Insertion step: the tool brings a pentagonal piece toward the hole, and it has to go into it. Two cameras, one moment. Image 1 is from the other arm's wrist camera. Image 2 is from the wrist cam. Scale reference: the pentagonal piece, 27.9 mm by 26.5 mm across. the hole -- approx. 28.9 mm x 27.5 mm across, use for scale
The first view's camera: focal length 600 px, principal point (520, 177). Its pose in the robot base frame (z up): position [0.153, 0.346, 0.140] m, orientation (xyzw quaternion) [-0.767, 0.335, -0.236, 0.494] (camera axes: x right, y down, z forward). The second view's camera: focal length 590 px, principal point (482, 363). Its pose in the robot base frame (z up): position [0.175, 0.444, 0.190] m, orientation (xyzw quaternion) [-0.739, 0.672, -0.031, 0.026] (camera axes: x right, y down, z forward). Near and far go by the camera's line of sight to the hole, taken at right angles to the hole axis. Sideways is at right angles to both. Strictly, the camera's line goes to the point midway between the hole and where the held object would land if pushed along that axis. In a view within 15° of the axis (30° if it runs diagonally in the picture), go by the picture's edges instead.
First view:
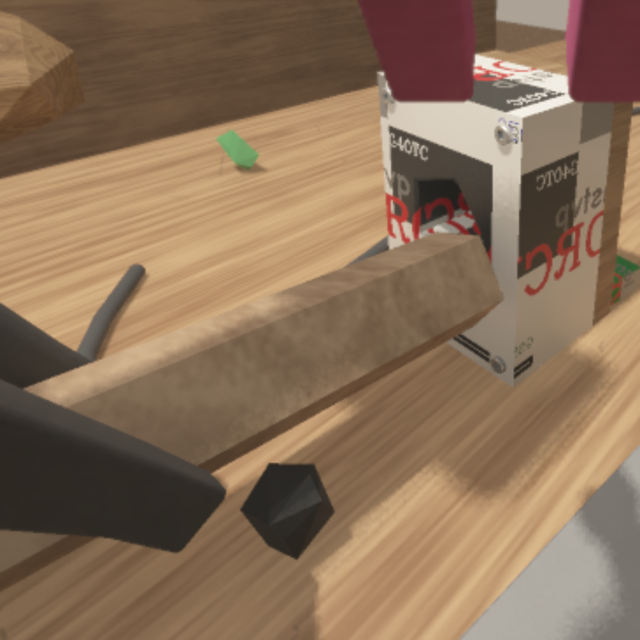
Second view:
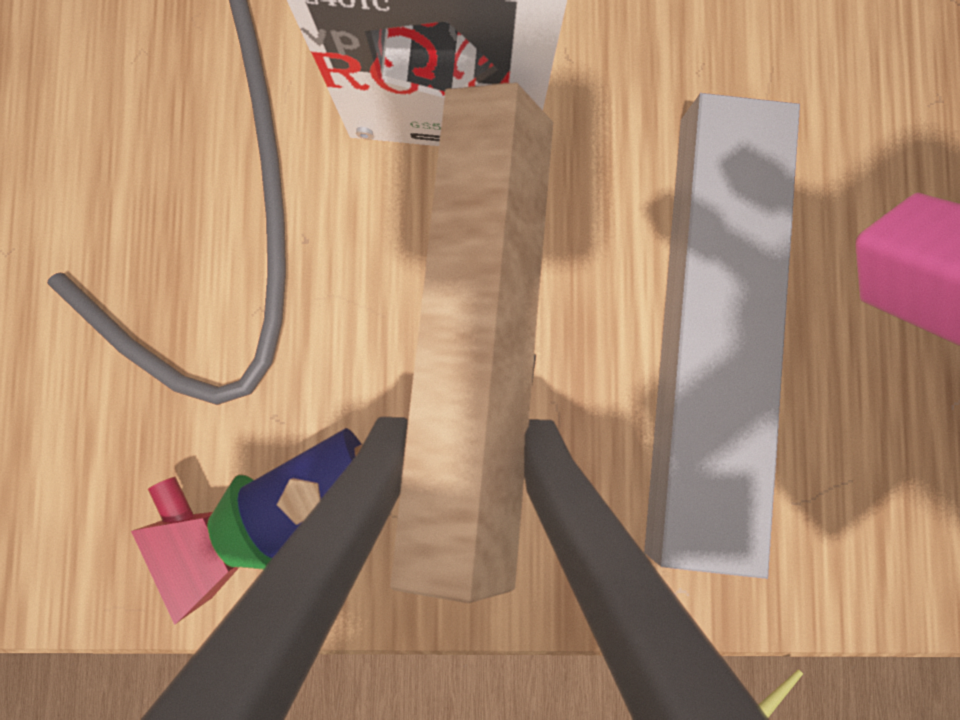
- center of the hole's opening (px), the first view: (444, 221)
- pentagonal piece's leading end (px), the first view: (466, 275)
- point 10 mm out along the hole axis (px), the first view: (416, 233)
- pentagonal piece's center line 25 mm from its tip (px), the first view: (391, 310)
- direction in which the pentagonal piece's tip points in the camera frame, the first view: [0.66, -0.22, 0.72]
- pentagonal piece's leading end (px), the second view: (494, 113)
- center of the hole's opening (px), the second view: (428, 62)
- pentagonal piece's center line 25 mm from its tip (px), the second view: (485, 209)
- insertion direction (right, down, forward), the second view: [0.09, -0.99, 0.08]
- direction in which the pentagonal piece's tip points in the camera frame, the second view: [0.09, -0.99, 0.14]
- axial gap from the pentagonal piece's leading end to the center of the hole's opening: 7 mm
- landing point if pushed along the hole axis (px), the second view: (497, 87)
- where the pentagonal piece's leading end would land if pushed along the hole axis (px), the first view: (484, 265)

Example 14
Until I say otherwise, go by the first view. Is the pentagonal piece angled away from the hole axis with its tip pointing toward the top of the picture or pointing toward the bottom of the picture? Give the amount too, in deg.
down, 3°

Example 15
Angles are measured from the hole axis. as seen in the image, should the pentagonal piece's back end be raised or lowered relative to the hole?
it should be lowered.

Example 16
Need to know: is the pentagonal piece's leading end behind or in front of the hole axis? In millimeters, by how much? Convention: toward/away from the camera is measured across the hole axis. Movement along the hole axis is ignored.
in front, 8 mm

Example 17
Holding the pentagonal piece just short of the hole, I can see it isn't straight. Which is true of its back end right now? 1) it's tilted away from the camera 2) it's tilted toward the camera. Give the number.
2

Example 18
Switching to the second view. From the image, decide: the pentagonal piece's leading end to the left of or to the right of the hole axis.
right
